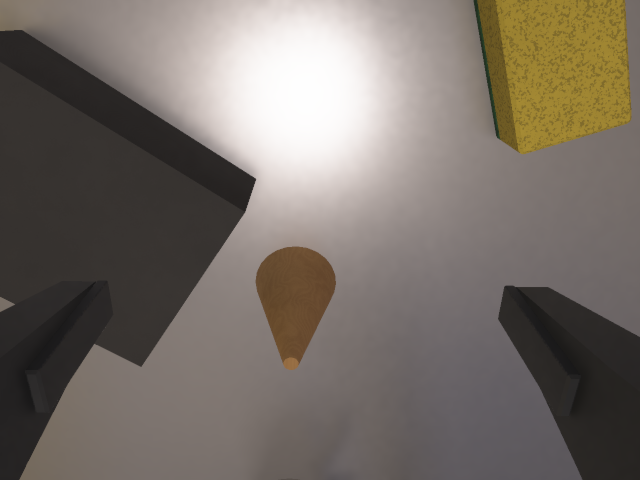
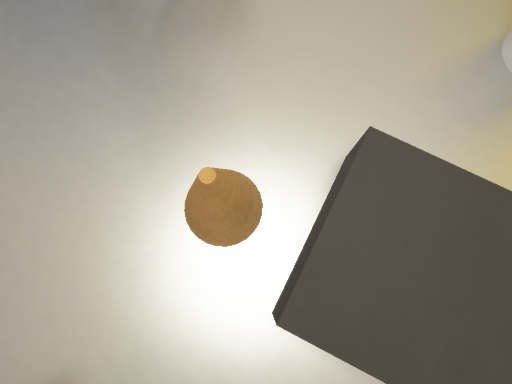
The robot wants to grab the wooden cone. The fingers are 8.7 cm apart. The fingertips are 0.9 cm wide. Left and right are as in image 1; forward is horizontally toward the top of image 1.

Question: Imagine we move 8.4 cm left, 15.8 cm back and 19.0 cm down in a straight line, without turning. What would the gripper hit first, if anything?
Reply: The wooden cone
